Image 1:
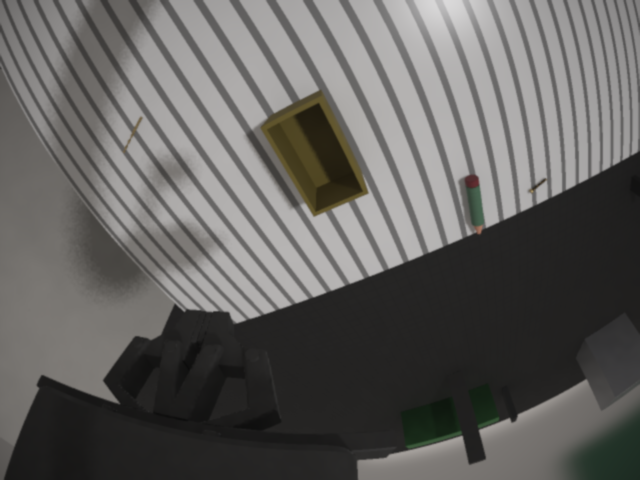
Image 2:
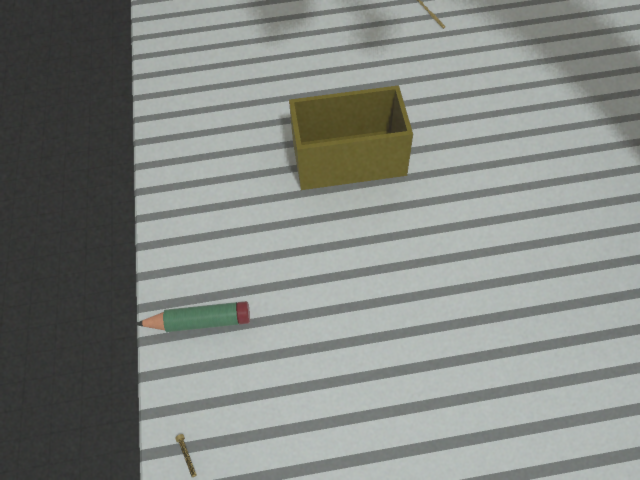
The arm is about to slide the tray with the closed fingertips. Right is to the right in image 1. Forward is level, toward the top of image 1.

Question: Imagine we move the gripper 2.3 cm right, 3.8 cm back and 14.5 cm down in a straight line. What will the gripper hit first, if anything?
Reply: Nothing
